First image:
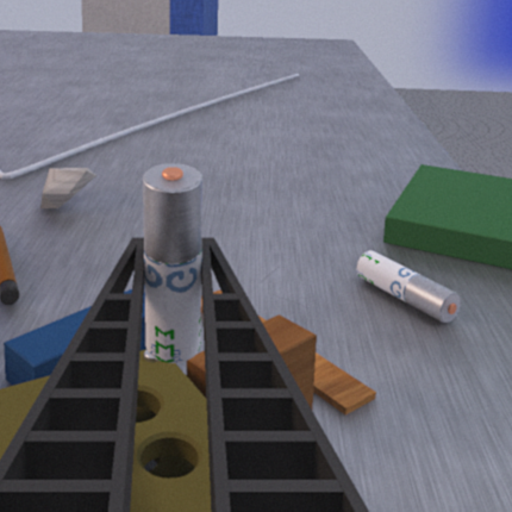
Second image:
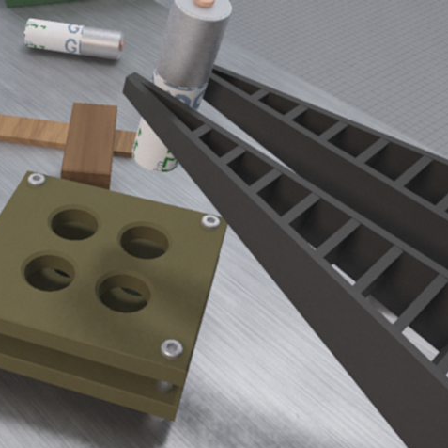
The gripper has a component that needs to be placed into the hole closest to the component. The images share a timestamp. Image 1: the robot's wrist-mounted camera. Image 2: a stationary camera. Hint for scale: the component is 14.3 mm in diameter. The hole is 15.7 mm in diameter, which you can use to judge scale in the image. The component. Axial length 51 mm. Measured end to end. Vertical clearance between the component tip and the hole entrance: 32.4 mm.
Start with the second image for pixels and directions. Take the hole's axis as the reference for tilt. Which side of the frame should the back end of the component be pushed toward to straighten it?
Left

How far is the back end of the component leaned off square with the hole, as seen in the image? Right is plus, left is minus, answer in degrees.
6.7°

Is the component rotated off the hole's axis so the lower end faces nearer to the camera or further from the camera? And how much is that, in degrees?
Further, 5.8°

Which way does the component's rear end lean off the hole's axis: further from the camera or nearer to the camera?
Nearer
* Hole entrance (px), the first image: (169, 453)
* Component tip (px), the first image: (173, 344)
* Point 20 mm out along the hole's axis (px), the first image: (170, 388)
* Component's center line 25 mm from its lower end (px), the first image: (172, 264)
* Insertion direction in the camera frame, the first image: [-0.01, 0.98, 0.21]
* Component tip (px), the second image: (156, 155)
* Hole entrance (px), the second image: (144, 239)
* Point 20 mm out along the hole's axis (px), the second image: (151, 191)
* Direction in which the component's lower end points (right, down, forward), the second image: [-0.13, 0.63, 0.77]
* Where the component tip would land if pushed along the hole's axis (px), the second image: (144, 237)
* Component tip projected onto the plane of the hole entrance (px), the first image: (171, 451)
